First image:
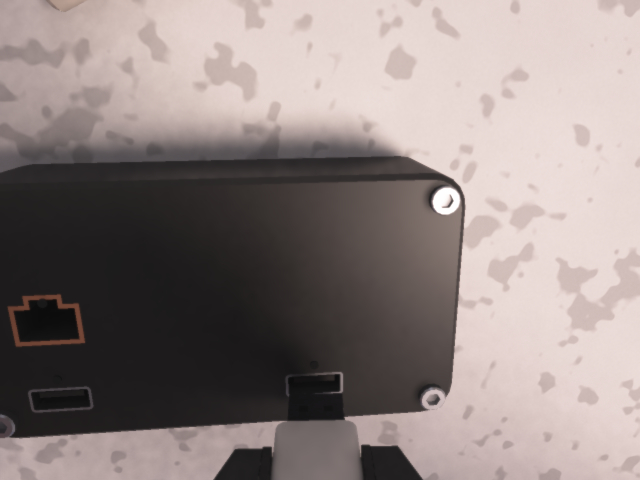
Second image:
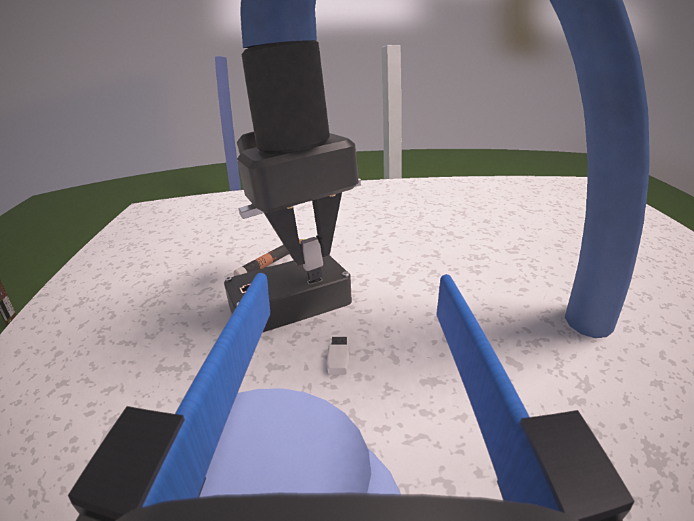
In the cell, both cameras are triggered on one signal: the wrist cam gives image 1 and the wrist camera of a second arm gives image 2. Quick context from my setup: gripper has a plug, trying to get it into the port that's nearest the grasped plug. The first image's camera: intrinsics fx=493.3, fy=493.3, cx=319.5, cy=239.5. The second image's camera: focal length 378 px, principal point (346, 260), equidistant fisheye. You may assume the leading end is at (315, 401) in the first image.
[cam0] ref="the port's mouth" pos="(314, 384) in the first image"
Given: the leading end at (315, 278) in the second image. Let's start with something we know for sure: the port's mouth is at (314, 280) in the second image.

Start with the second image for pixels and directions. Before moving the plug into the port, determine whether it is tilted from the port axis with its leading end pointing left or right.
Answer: Right
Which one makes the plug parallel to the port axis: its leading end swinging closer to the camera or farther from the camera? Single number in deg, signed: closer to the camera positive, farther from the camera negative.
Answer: 2
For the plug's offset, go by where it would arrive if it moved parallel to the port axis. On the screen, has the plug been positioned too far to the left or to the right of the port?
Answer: It has been positioned too far to the right.
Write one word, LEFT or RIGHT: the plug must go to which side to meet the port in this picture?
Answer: LEFT
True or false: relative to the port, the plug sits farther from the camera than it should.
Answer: False
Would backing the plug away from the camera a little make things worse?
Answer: No
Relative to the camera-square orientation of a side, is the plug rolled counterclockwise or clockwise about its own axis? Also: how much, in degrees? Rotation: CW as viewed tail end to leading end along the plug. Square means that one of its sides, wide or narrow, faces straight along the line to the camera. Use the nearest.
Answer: Hard to tell from this view: probably between 6° clockwise and 29° counterclockwise. I'd look again from closer, or from another side.
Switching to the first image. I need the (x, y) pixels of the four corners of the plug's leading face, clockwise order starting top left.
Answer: (289, 393), (342, 392), (342, 409), (289, 410)
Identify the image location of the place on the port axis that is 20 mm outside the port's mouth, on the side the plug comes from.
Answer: (322, 442)
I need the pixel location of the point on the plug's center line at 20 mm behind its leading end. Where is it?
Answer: (316, 466)
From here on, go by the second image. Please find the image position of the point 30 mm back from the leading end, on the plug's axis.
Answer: (310, 248)
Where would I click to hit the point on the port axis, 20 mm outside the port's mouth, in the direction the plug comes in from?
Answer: (313, 261)
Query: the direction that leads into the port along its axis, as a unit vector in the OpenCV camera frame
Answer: [0.04, 0.88, 0.47]
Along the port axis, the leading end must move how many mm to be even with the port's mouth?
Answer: 3.8 mm
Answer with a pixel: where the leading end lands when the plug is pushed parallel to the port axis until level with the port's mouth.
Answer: (315, 281)
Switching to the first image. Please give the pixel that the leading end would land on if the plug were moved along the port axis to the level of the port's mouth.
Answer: (314, 391)
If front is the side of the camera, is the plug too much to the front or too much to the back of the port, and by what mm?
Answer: Too much to the back, 2.0 mm.
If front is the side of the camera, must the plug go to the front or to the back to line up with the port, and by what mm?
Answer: To the front, 2.0 mm.
